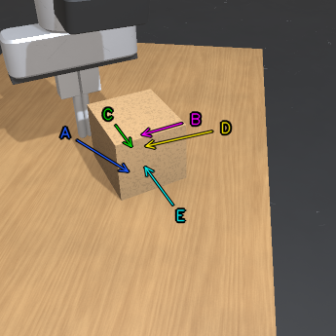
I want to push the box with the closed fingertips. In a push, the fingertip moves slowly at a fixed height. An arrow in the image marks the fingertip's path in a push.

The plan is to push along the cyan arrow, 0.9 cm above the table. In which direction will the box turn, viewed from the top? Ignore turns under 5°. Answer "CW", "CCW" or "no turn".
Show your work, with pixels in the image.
The push goes from (172, 204) to (145, 167).
In the image, it goes mostly up.
The center of mass is at (136, 141). Projected to the push's height, it's at (138, 157).
The push's line passes through the center of mass.
Pushing up, through the center of mass, slides it with almost no turn.
Answer: no turn
